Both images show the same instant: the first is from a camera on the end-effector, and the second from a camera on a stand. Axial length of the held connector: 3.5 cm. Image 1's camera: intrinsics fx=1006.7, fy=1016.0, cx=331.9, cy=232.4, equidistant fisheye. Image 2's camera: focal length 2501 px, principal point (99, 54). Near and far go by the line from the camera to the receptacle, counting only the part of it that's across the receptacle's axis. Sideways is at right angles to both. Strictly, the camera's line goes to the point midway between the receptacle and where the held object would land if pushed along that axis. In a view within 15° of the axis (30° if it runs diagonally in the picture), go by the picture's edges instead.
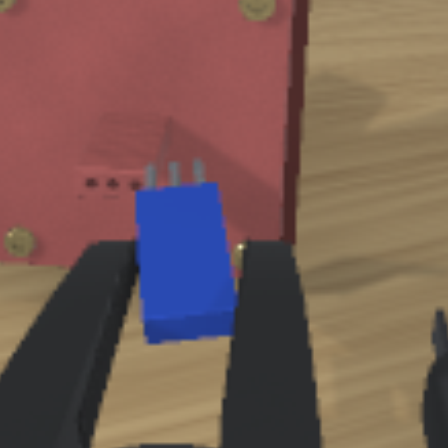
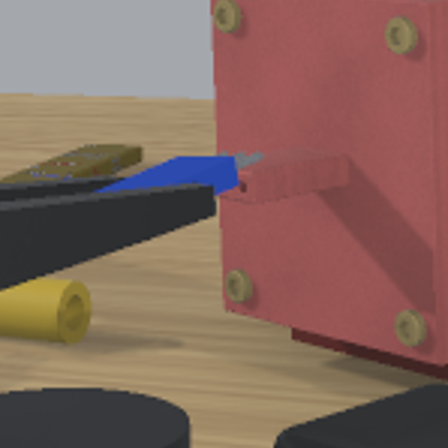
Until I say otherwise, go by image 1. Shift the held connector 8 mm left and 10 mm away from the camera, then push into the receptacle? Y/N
No. Tilt the held connector's back end 13° left and 2° toward the camera, pivoting on its tip. Roll it 4° clockwise, as seen from its back end. Then make that move, and push it straight in.
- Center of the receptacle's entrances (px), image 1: (113, 185)
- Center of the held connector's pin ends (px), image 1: (173, 165)
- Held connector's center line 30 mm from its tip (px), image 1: (188, 300)
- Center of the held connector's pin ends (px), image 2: (242, 155)
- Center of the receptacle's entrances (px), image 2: (228, 184)
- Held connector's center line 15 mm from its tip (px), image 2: (182, 181)
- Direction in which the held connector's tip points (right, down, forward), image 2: [0.66, -0.24, 0.71]
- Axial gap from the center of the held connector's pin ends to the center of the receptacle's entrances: 5 mm
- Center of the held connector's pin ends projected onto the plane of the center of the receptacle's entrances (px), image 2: (268, 150)
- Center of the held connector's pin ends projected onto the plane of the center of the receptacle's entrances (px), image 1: (178, 148)
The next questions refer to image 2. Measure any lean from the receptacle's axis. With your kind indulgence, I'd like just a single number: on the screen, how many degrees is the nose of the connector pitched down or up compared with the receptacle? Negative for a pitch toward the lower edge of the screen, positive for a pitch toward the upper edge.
+9°
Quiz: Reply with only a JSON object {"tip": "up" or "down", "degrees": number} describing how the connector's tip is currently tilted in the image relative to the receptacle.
{"tip": "up", "degrees": 9}
